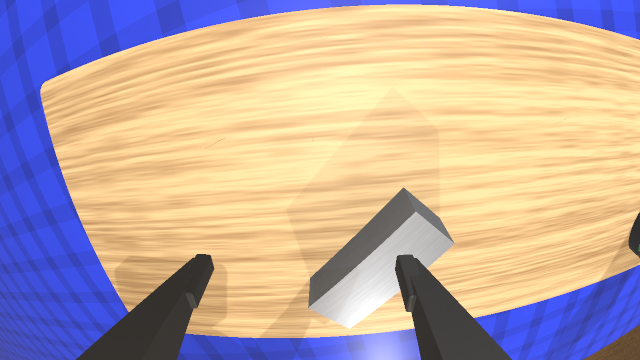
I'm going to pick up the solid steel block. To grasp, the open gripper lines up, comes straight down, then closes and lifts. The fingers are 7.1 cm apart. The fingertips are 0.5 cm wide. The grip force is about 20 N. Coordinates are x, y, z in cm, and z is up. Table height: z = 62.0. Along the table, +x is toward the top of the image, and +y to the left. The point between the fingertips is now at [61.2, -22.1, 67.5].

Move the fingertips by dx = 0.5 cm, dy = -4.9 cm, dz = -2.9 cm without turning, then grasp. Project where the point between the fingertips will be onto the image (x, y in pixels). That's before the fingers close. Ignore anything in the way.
[414, 213]

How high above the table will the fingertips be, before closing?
2.5 cm

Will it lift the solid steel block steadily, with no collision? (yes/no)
no

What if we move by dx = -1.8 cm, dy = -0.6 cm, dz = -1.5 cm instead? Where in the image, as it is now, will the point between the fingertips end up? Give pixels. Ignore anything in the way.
[319, 273]

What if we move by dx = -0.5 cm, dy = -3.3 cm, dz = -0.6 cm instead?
[384, 264]

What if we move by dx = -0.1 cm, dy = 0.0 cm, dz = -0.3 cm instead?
[302, 262]
